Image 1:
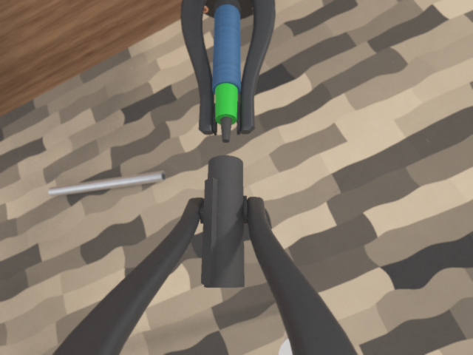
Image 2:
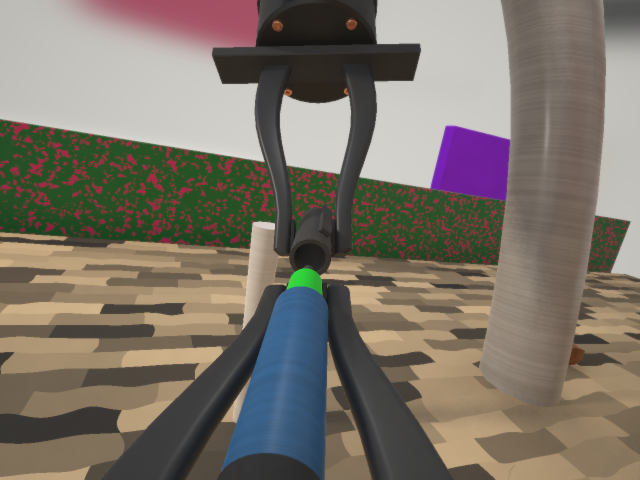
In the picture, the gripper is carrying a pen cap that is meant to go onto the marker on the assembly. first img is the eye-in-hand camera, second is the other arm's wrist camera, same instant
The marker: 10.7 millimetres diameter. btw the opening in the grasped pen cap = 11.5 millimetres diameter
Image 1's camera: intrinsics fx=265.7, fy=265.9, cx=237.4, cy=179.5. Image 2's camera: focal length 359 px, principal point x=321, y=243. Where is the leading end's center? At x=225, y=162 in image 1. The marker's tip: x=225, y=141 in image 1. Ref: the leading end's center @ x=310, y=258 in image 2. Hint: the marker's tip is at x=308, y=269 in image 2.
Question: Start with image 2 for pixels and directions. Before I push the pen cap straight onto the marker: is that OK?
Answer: Yes. It's lined up and straight, so slide it straight on.
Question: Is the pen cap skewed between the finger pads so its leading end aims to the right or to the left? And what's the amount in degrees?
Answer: 0.0 deg
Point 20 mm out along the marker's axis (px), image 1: x=225, y=184
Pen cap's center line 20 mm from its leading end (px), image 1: x=225, y=208
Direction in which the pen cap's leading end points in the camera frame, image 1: [-0.01, -0.94, 0.34]
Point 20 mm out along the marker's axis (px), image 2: x=311, y=249
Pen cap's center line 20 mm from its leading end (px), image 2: x=312, y=241
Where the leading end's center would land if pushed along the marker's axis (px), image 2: x=308, y=269
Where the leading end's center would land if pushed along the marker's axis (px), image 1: x=225, y=141
